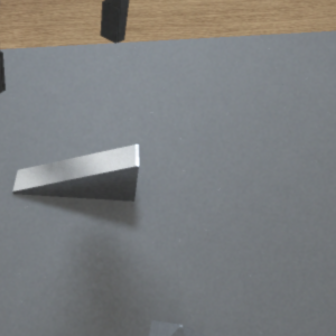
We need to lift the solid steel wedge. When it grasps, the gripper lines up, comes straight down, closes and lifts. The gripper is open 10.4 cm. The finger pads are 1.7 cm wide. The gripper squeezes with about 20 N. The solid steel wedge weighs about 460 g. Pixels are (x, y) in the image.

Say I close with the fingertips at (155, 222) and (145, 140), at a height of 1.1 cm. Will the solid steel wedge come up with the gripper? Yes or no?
No
